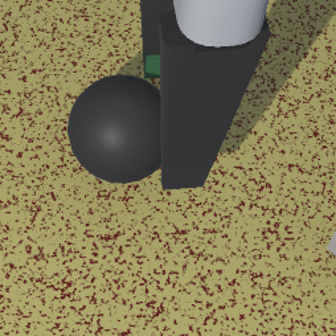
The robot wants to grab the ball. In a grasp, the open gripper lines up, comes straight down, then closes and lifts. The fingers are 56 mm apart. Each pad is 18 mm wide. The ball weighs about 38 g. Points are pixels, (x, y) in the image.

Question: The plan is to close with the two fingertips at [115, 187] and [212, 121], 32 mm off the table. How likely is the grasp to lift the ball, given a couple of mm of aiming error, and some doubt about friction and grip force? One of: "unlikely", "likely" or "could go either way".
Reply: unlikely
